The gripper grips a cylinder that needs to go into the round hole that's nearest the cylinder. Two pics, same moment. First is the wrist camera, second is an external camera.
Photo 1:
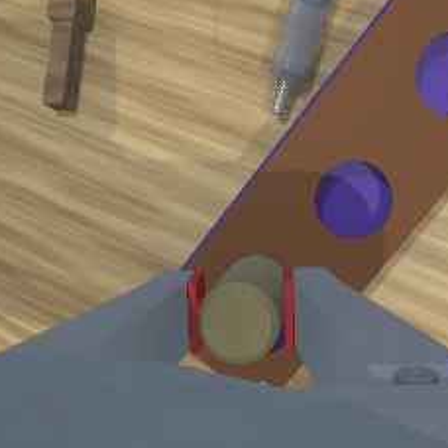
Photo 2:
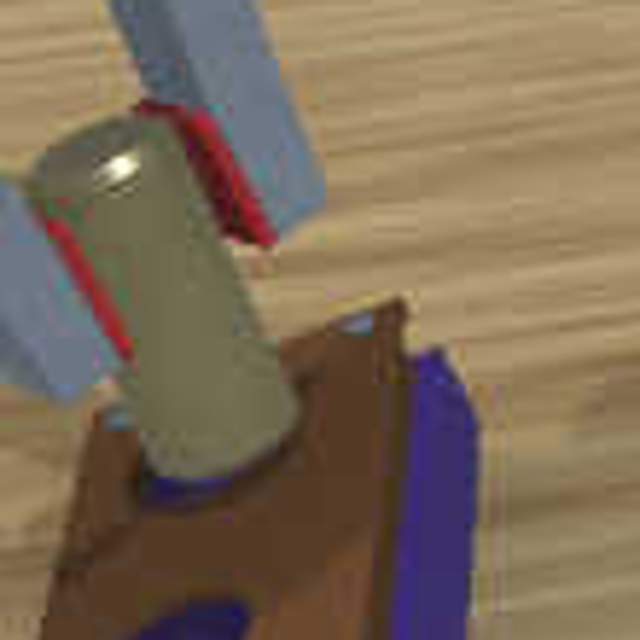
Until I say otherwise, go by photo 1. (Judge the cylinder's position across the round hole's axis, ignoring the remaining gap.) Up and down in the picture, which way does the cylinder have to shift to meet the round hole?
Down
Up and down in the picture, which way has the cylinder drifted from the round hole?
Up
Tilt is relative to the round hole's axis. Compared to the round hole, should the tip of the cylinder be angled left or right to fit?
Left.
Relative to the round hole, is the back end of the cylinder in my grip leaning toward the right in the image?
No
